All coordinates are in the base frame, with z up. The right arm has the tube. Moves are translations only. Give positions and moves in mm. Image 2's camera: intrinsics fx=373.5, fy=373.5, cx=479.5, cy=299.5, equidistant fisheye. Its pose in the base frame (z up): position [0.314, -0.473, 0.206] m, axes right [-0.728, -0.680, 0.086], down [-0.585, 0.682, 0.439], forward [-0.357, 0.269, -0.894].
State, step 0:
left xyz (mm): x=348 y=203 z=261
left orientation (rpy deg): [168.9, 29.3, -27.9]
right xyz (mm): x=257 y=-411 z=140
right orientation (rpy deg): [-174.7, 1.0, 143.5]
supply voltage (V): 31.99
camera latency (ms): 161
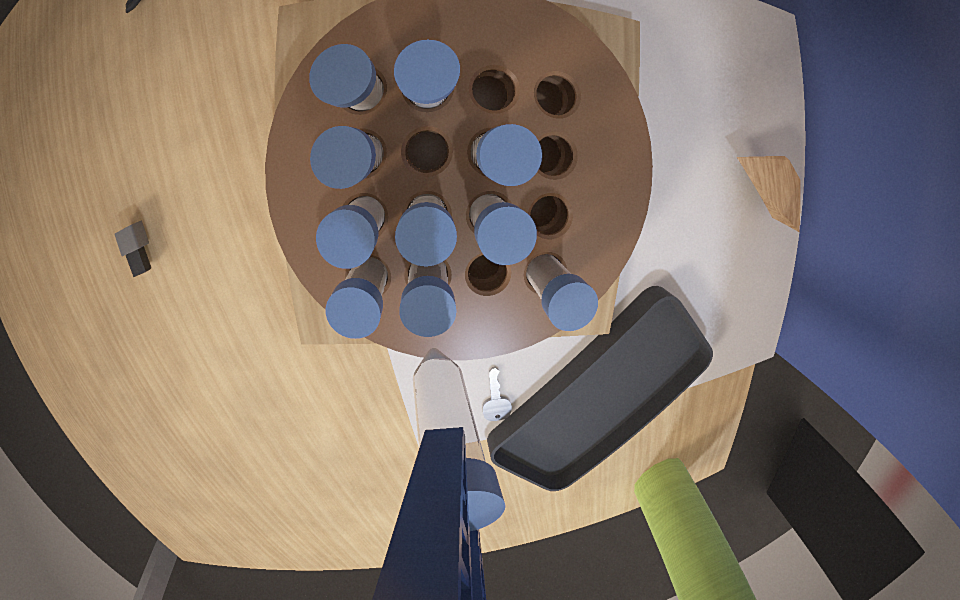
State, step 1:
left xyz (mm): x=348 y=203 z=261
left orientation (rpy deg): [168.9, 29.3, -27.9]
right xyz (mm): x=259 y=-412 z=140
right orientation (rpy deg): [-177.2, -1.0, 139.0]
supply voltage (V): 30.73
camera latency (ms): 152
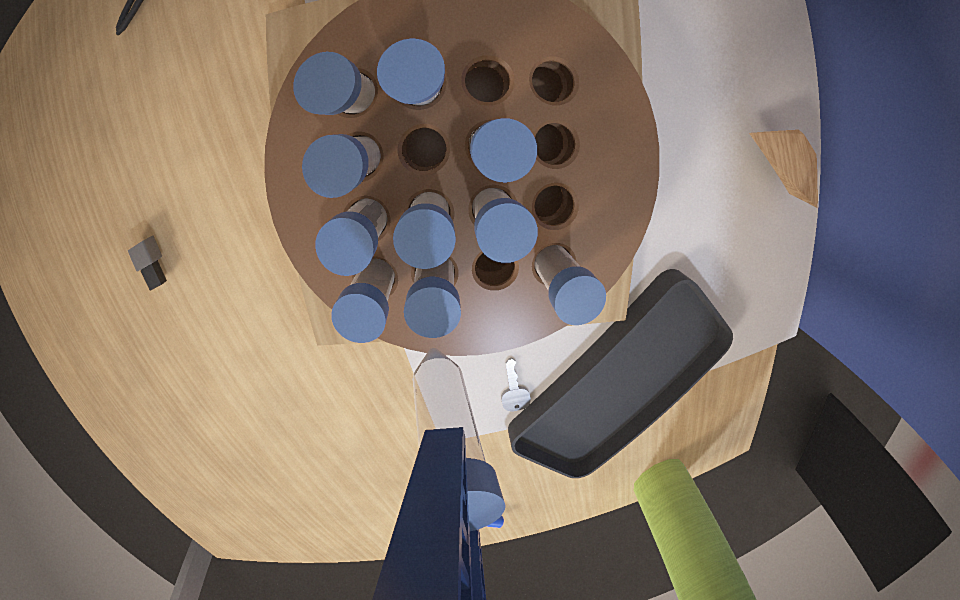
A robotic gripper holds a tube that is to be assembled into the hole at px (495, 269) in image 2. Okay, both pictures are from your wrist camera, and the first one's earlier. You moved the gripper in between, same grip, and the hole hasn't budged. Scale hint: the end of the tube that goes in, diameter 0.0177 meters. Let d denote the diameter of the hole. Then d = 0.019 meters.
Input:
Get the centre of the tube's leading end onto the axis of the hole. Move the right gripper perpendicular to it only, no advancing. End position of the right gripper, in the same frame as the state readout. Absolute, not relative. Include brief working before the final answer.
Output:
Now at x=259 y=-412 z=140
Move by x=-9 y=-32 z=0
x: 259 - 9 = 250
y: -412 - 32 = -444
z: 140 + 0 = 140
Final answer: x=250 y=-444 z=140

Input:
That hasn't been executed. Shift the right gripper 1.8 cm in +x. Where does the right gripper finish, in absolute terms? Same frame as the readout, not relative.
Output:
x=277 y=-412 z=140

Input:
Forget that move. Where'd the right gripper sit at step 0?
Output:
x=257 y=-411 z=140
